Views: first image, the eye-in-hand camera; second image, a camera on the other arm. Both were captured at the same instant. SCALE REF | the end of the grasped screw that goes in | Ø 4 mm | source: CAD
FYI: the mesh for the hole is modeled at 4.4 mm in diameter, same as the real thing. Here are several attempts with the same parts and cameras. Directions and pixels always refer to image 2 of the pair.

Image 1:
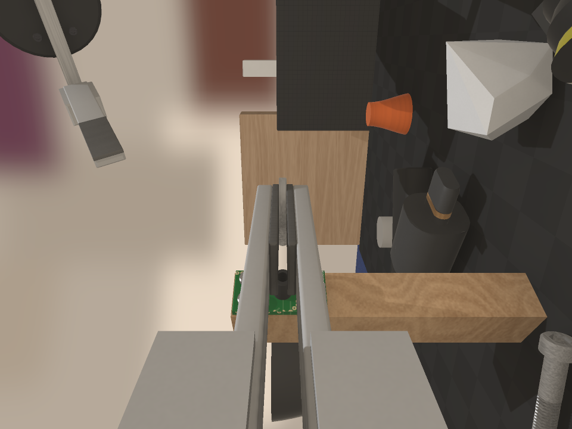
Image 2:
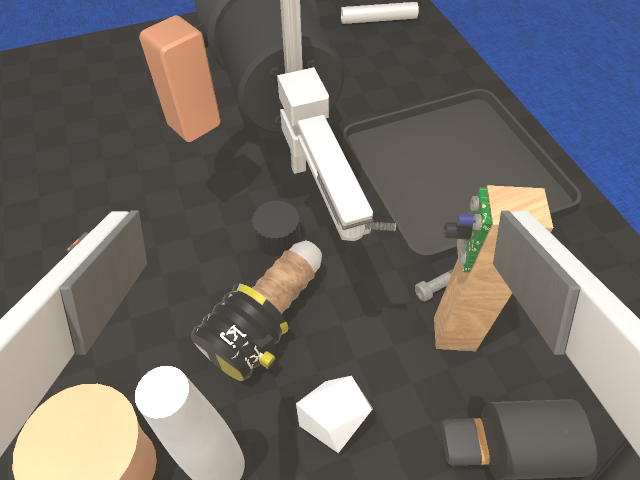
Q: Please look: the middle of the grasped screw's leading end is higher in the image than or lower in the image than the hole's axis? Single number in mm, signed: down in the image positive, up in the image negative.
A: 0.0
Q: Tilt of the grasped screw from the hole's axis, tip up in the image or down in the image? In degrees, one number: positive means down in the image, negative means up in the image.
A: 0
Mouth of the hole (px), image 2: [445, 229]
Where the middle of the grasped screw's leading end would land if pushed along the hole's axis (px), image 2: [445, 229]

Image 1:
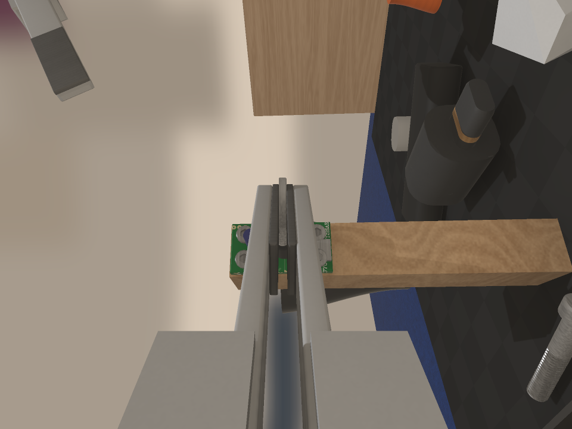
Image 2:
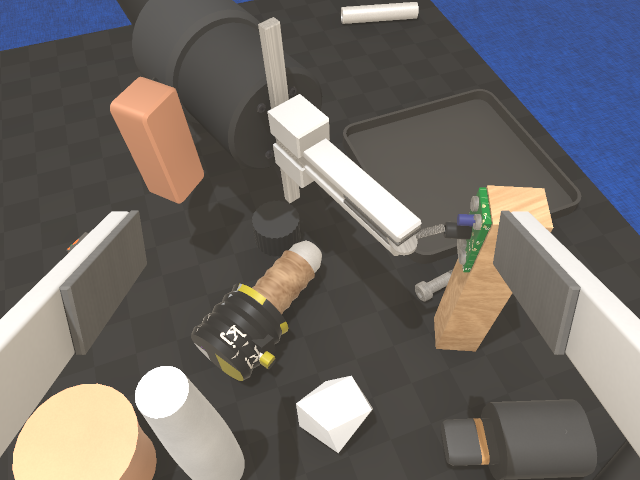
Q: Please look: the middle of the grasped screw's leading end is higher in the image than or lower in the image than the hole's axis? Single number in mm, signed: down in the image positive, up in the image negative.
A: -0.9
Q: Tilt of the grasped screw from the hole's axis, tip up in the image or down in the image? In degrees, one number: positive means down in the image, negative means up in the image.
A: -17
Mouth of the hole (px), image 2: [445, 229]
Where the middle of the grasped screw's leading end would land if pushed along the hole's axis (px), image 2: [444, 228]

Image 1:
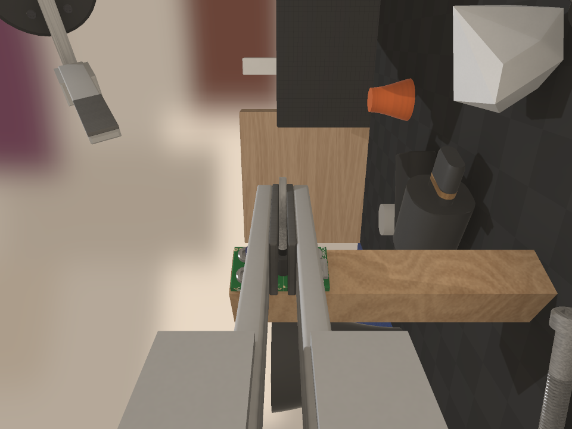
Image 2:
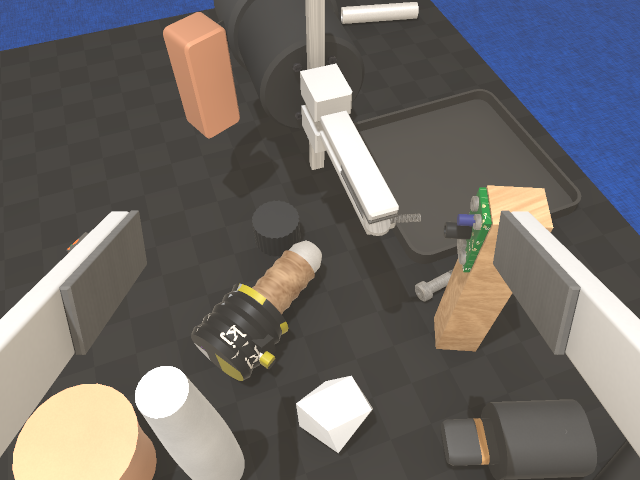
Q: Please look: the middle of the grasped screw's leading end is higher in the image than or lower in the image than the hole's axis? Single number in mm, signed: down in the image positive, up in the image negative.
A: -5.1
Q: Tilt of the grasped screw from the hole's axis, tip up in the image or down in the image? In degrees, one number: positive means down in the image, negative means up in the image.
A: -6
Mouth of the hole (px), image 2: [445, 229]
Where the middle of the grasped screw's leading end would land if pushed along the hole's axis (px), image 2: [444, 219]

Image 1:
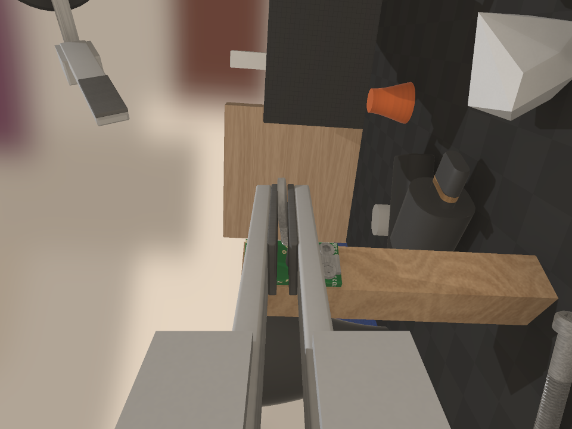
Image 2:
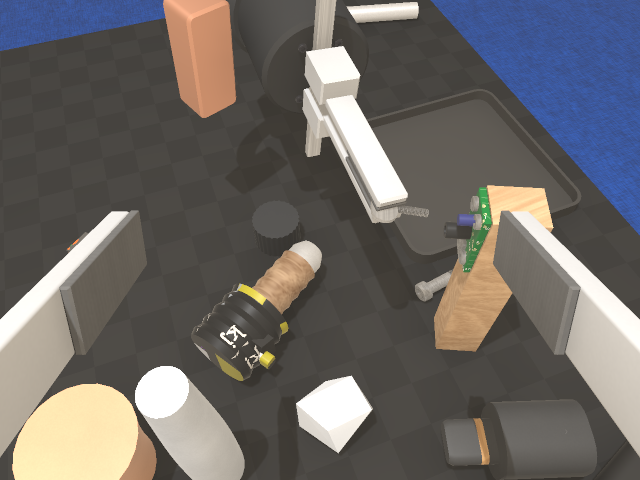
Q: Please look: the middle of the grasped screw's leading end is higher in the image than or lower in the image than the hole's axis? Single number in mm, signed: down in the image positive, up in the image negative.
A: -7.2
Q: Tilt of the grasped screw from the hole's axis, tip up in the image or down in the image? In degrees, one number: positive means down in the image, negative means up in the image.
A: 5
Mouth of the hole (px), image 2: [445, 229]
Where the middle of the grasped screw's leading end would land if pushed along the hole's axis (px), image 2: [446, 214]
